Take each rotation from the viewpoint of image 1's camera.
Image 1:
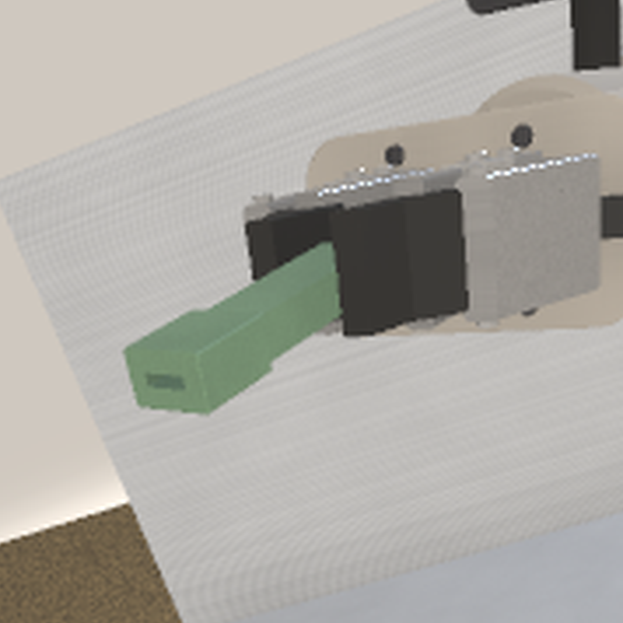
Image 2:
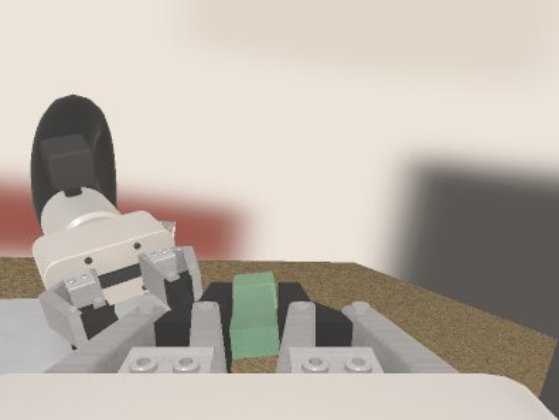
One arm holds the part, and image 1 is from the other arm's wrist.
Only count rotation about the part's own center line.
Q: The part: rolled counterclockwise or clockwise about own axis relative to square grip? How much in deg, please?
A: Clockwise, 5 degrees
